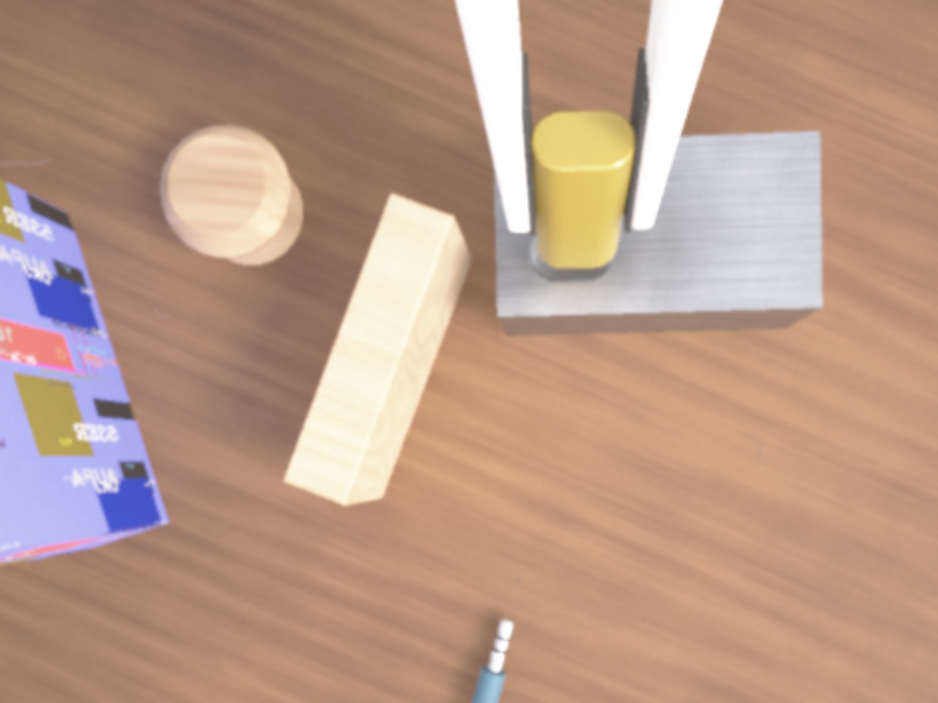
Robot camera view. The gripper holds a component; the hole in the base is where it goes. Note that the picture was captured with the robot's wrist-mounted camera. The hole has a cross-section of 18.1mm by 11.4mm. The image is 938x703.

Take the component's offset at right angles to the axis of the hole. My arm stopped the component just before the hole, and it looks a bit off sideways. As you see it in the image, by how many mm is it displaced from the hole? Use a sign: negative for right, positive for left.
-1.1 mm
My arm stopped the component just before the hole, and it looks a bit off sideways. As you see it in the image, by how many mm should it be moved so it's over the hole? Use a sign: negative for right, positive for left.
+1.1 mm
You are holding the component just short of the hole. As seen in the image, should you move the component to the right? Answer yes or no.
No
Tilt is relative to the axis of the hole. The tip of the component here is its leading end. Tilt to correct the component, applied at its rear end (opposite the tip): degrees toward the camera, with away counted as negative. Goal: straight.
10.2°
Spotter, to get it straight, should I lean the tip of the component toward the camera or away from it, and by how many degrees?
Away from the camera, 10.2°
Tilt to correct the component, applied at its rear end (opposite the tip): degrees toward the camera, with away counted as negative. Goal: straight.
10.2°
